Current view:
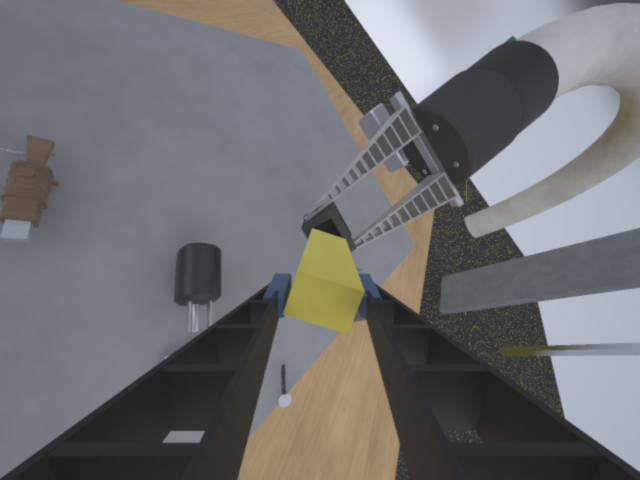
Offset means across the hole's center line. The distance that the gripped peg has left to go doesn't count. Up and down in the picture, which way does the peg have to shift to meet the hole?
Up
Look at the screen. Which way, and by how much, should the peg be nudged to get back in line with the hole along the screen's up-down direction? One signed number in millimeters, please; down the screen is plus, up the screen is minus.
-1.5 mm
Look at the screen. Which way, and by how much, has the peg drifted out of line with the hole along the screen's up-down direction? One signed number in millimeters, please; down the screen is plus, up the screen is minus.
+1.5 mm
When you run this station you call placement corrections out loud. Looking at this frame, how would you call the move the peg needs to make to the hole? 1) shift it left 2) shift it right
2
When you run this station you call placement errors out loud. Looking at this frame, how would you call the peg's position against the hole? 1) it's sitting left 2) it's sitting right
1
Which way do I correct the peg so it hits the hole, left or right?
right
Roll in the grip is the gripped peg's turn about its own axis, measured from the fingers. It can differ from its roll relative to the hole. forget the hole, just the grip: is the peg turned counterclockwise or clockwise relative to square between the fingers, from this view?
clockwise
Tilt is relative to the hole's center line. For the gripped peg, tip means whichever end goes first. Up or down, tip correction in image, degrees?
Up 2°
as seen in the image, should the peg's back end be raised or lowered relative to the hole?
it should be lowered.
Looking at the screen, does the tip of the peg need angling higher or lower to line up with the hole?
Higher
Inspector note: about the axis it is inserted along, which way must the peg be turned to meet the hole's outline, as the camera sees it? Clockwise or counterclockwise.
clockwise
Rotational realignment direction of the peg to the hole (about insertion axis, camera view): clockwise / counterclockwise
clockwise
